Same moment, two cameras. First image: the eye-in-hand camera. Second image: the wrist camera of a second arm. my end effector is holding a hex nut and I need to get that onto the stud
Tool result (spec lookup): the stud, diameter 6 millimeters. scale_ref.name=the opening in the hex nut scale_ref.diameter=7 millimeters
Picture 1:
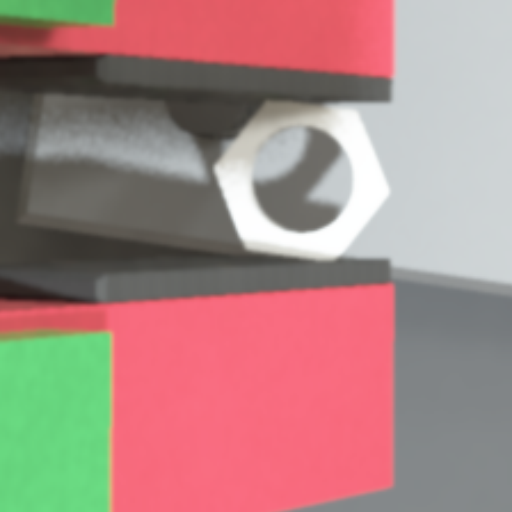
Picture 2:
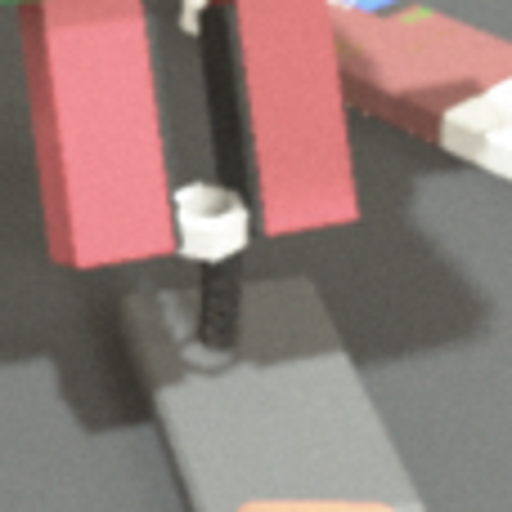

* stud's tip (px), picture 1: [205, 94]
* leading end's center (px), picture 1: [304, 179]
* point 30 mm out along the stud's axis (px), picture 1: [136, 76]
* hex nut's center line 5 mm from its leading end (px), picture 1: [300, 180]
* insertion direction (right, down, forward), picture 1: [0.05, 0.01, 1.00]
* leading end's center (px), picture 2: [204, 238]
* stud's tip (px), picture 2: [222, 247]
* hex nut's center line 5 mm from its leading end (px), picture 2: [205, 207]
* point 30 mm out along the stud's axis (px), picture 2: [230, 56]
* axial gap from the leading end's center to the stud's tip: 6.9 mm
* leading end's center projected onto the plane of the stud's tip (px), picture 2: [202, 282]
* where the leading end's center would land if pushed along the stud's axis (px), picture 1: [313, 179]

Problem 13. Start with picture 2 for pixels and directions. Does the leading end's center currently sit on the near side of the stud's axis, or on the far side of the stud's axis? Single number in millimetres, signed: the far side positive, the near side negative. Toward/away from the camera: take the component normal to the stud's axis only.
-9.1

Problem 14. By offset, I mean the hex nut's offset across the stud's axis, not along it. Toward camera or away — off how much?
9.1 mm toward the camera.

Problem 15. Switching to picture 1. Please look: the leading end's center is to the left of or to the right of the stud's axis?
right

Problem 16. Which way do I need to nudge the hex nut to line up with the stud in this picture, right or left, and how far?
Left, 7.4 mm
